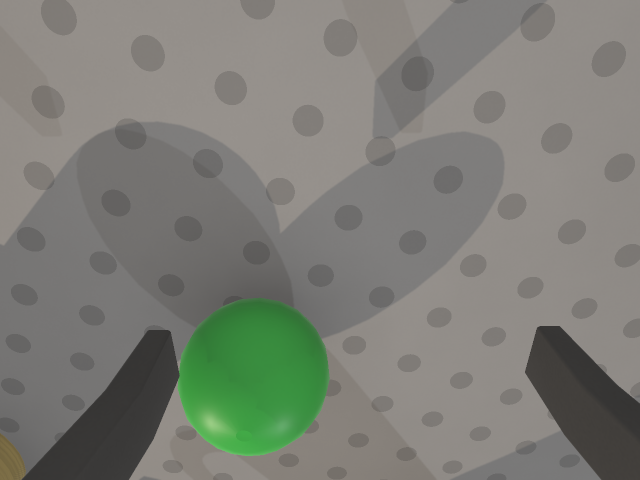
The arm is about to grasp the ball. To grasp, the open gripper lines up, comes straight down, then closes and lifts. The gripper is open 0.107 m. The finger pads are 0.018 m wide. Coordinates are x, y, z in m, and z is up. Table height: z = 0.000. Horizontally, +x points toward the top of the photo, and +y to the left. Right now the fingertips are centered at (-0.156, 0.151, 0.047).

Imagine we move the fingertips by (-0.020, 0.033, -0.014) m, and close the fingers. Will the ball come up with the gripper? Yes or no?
Yes

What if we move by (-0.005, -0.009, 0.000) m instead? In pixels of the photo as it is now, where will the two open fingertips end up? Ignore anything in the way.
(208, 367) and (556, 364)

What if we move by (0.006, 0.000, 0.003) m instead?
(168, 347) and (540, 343)
